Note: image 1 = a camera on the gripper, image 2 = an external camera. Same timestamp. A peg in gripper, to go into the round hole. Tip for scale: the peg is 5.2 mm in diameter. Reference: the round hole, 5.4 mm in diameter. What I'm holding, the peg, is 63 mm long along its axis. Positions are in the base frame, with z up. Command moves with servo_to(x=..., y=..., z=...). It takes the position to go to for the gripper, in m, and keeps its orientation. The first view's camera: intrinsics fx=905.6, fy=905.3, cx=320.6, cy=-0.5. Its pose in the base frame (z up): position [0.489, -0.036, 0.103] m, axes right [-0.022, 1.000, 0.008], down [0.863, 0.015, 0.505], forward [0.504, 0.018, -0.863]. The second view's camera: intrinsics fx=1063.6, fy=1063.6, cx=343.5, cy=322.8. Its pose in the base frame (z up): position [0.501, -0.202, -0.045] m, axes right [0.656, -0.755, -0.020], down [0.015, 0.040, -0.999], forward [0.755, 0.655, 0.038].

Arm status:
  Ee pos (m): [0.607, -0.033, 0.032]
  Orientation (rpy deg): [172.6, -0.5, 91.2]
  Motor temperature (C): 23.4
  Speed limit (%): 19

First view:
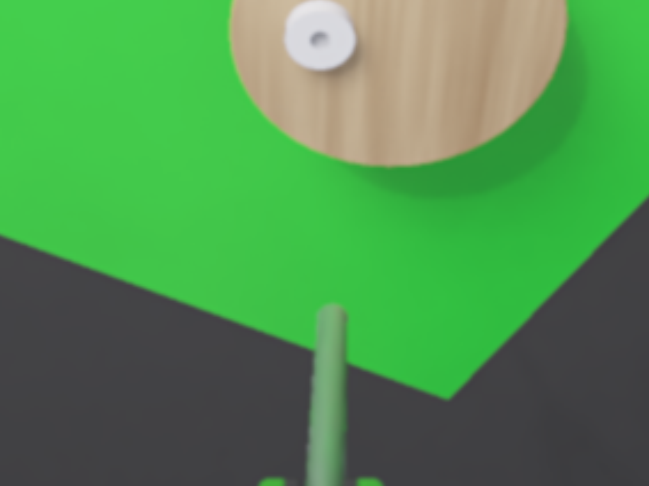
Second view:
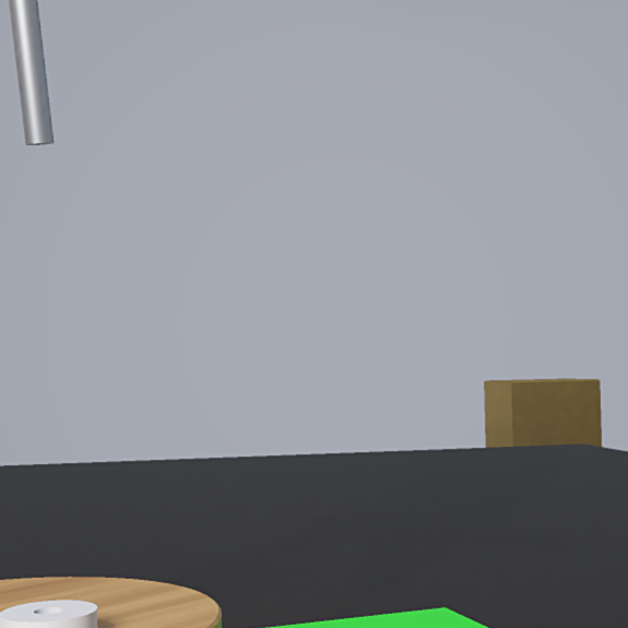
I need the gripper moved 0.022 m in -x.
servo_to(x=0.585, y=-0.033, z=0.032)
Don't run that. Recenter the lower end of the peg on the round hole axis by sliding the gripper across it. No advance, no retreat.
servo_to(x=0.607, y=-0.035, z=0.032)
